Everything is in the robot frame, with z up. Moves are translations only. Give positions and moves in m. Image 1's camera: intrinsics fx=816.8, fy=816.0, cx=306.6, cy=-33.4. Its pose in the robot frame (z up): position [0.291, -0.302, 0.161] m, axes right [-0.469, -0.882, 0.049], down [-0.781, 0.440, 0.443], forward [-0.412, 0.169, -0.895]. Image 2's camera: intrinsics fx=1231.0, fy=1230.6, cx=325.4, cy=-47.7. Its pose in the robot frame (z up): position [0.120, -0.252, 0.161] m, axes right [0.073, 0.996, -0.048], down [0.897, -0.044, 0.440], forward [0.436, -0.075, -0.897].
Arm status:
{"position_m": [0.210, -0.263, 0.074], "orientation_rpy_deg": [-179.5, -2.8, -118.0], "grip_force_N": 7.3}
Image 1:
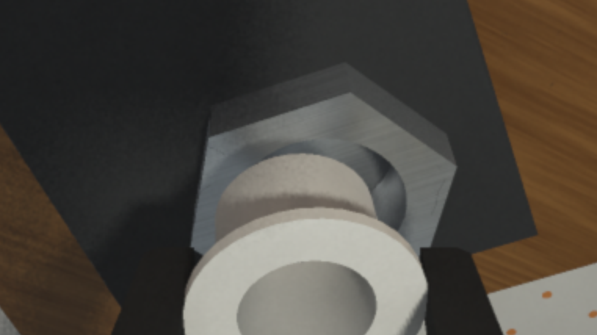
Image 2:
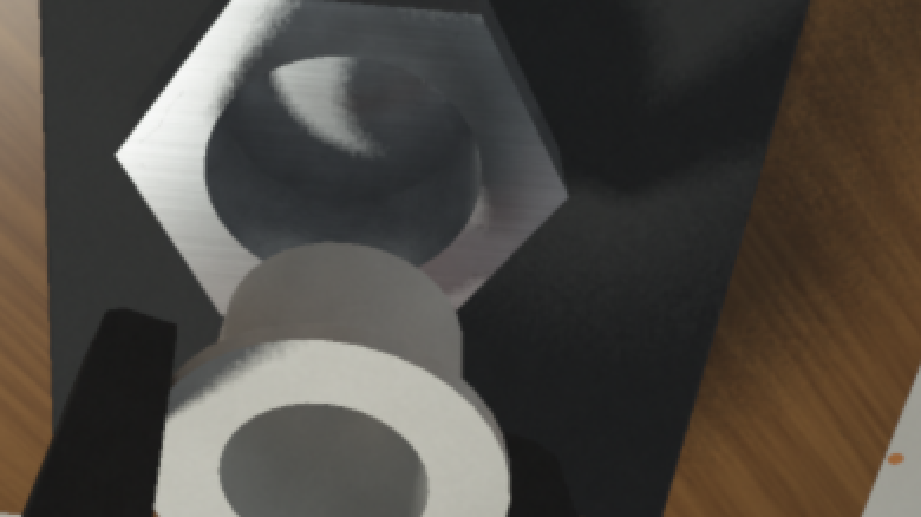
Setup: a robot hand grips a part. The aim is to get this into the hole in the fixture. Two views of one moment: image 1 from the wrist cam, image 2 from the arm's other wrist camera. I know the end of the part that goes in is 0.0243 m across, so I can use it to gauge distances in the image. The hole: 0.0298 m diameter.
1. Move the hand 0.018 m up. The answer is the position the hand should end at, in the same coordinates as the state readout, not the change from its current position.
[0.210, -0.263, 0.092]
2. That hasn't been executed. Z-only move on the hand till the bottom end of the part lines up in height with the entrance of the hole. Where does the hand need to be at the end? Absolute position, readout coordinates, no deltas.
[0.210, -0.263, 0.062]
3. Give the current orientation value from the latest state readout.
[-179.5, -2.8, -118.0]
